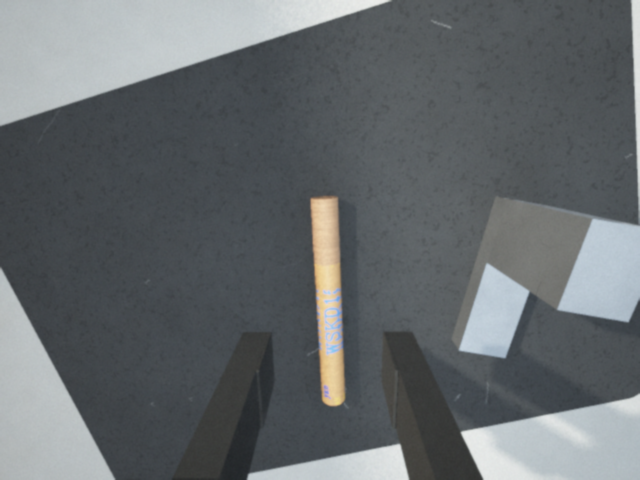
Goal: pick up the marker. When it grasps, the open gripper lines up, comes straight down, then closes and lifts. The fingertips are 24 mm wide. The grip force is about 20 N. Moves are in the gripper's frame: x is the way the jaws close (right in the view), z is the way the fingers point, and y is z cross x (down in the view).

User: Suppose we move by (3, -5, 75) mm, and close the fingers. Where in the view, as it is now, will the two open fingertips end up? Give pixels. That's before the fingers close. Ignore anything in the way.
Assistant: (296, 280) and (367, 280)

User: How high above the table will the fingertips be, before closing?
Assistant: 5 mm

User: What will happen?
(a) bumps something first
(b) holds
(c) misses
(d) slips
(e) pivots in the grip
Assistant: b

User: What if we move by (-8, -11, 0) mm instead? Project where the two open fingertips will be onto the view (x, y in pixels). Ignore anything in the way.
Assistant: (252, 333) and (362, 333)

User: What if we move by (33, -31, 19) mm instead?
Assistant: (348, 272) and (450, 271)

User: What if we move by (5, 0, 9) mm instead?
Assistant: (287, 344) and (389, 344)

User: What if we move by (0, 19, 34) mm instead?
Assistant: (285, 349) and (370, 349)

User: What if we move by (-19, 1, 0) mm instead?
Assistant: (228, 359) and (336, 359)

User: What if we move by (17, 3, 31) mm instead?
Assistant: (317, 326) and (406, 326)

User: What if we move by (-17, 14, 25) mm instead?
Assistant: (249, 351) and (339, 351)
